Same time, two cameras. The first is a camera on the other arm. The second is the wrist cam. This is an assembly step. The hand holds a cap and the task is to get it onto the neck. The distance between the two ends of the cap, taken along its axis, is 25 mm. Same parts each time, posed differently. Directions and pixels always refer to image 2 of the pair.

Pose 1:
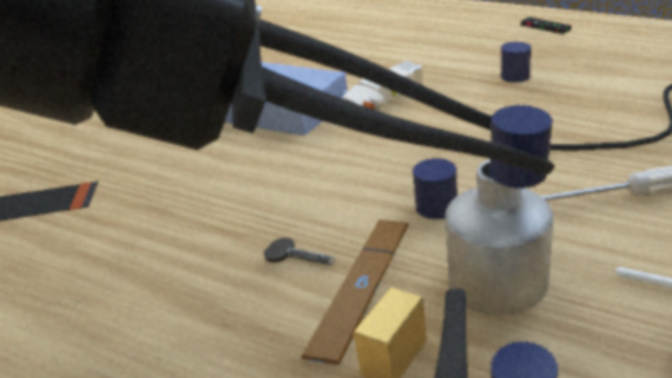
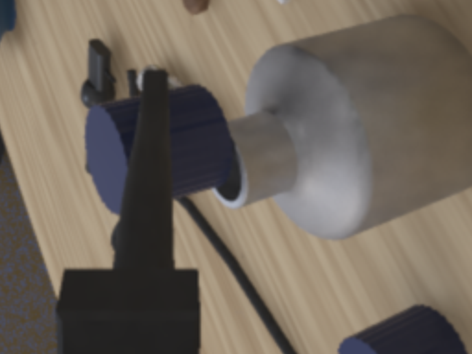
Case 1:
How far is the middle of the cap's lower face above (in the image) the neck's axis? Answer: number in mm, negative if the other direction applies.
8.2
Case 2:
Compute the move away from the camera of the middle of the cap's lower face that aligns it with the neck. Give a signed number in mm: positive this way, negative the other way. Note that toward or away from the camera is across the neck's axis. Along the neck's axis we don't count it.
-2.3
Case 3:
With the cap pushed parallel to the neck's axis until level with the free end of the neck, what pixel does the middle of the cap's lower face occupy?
(207, 134)

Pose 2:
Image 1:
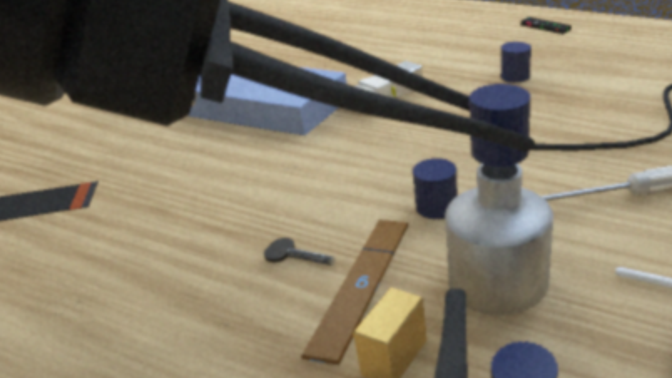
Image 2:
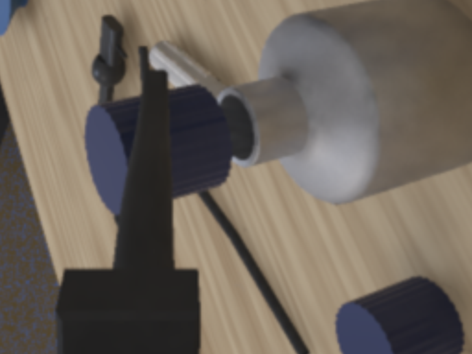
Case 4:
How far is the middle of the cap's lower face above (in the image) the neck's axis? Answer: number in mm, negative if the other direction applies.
0.0
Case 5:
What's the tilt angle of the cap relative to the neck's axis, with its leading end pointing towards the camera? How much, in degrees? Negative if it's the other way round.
0
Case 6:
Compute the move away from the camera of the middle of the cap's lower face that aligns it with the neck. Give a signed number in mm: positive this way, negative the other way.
0.0
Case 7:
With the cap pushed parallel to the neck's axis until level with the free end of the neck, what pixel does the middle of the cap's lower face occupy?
(235, 127)

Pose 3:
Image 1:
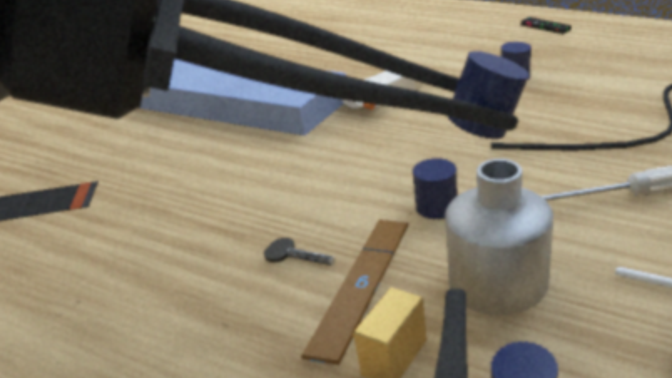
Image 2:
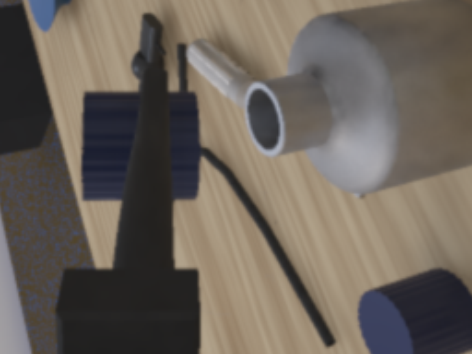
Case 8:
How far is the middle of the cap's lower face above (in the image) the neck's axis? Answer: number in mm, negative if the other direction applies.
-2.5
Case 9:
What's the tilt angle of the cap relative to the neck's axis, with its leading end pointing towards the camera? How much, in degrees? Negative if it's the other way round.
18
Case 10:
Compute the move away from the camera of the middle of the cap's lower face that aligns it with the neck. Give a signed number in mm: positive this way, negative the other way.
11.4
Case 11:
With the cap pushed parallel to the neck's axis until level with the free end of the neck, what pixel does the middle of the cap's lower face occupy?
(287, 124)

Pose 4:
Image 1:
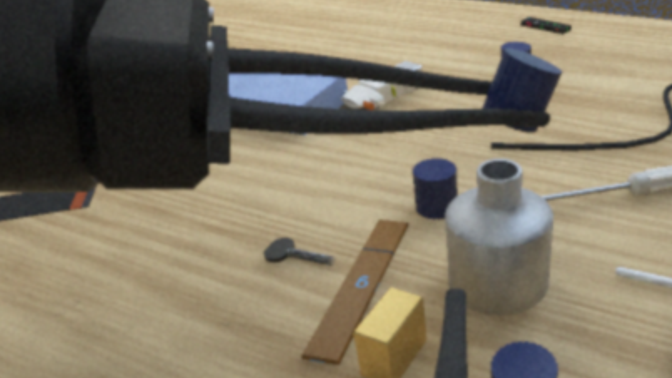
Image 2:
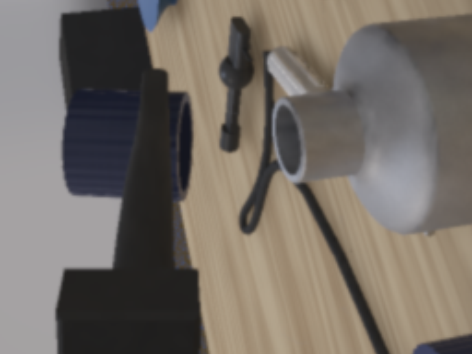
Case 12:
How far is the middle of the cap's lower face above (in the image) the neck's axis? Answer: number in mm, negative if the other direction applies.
1.5
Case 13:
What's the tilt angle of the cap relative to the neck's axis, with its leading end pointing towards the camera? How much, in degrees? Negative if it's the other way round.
21
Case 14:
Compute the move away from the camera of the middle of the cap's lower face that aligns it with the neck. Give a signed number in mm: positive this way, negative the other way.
-4.3
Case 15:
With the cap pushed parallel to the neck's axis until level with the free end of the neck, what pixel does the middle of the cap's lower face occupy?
(279, 133)

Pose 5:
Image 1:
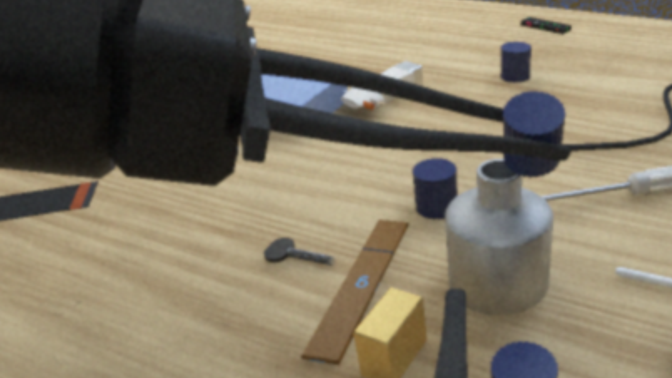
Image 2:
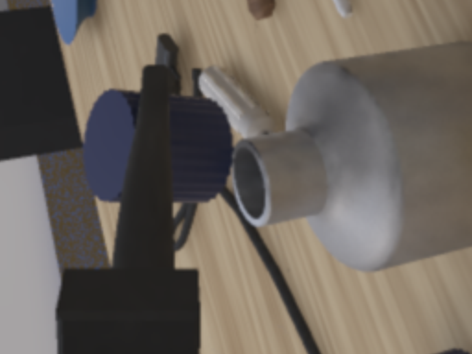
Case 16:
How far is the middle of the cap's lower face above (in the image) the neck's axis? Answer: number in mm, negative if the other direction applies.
9.2
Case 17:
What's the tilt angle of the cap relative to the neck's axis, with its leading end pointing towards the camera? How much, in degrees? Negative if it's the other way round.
-15
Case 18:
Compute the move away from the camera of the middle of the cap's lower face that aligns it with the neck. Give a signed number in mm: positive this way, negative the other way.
-10.3
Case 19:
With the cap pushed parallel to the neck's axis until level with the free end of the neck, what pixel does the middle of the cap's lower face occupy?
(223, 145)
